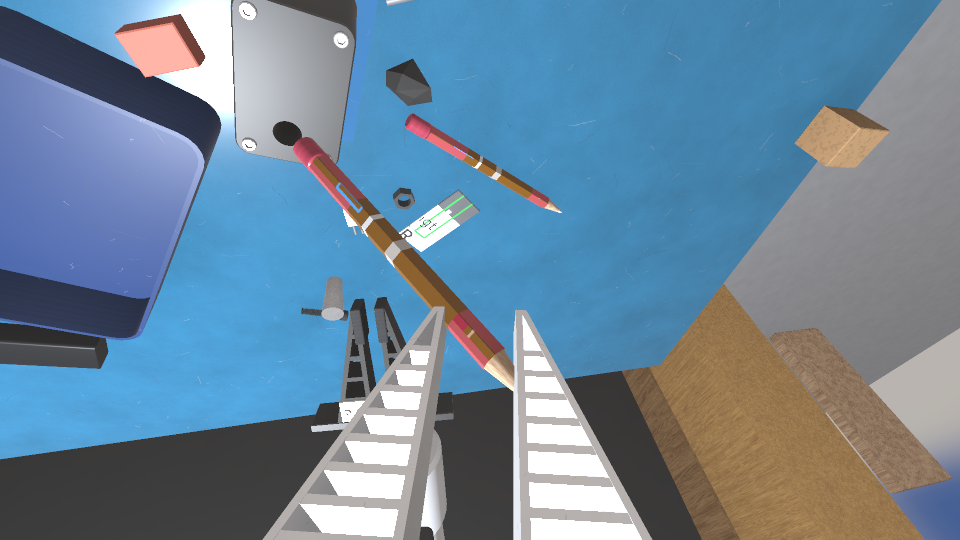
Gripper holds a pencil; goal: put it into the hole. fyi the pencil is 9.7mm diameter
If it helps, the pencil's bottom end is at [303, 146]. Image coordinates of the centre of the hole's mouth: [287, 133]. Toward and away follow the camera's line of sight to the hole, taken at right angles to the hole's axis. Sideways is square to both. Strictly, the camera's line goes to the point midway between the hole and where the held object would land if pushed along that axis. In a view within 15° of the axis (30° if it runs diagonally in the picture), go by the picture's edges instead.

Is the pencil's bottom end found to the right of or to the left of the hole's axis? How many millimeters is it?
Right, 6.8 mm

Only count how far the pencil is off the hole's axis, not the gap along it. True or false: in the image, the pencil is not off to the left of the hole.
True

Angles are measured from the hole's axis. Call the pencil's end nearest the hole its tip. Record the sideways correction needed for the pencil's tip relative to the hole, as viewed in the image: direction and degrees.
Right, 32°

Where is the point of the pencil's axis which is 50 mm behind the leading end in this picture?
[370, 221]

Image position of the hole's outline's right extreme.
[301, 138]

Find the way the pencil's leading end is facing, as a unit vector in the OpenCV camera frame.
[-0.65, -0.66, 0.37]

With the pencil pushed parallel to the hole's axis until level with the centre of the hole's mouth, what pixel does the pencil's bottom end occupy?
[306, 132]
